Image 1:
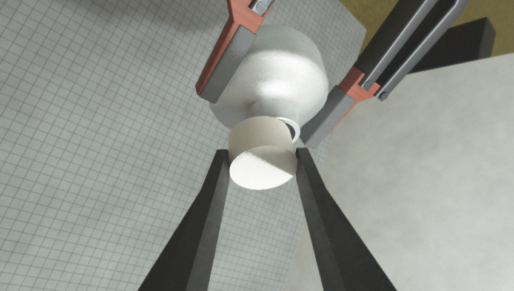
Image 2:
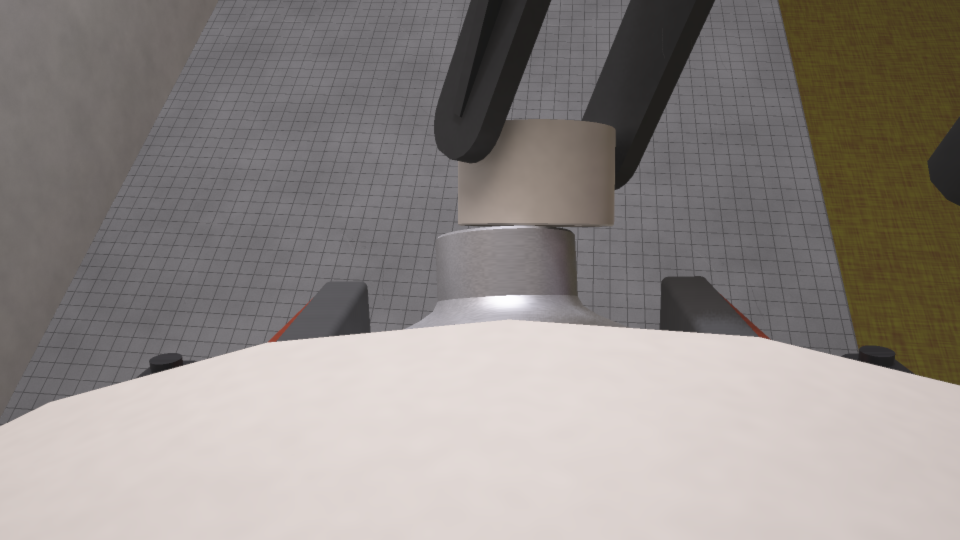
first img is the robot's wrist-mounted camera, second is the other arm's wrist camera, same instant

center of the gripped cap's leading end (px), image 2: (535, 226)

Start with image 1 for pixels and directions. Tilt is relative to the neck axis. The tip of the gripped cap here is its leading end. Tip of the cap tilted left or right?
Left

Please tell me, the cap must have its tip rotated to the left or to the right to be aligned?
To the right.
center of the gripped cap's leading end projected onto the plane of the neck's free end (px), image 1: (258, 135)
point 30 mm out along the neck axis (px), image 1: (279, 188)
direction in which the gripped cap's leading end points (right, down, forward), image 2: [-0.01, 1.00, 0.04]
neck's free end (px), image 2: (504, 236)
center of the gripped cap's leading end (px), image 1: (259, 139)

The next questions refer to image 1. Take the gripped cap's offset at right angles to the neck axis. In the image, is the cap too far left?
Yes

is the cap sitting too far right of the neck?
no

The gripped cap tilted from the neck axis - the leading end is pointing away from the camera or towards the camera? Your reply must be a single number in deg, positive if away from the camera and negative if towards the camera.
8

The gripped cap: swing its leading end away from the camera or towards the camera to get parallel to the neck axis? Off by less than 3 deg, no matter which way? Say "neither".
towards
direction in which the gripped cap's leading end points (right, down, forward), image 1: [-0.12, -0.74, 0.66]
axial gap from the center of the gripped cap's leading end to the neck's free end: 2 mm
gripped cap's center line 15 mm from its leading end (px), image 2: (536, 152)
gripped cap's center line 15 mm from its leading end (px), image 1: (262, 162)
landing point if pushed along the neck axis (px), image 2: (535, 237)

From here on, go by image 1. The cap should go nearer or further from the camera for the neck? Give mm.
Further, 1 mm.
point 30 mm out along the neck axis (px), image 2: (498, 89)
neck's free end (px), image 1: (273, 135)
